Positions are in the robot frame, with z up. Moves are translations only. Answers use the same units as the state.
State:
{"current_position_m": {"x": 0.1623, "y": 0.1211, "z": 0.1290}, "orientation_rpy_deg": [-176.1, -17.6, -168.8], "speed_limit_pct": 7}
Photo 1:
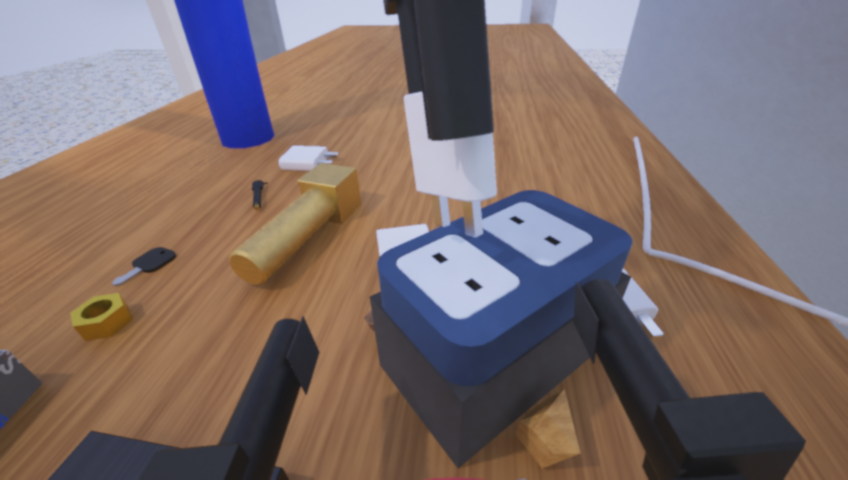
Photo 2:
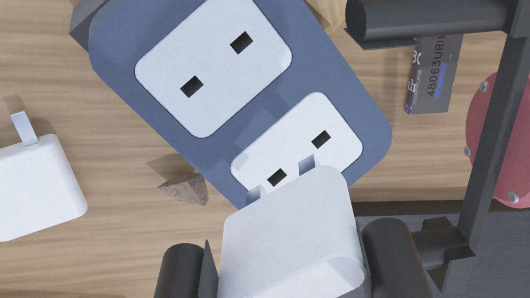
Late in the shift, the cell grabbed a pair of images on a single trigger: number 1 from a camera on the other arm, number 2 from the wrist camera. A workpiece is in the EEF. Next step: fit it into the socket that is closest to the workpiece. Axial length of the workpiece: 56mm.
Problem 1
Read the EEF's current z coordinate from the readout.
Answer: 0.1290 m

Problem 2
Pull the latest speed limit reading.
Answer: 7%

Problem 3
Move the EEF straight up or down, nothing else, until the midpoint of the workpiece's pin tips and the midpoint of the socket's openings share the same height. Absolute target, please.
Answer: {"x": 0.1623, "y": 0.1211, "z": 0.1157}
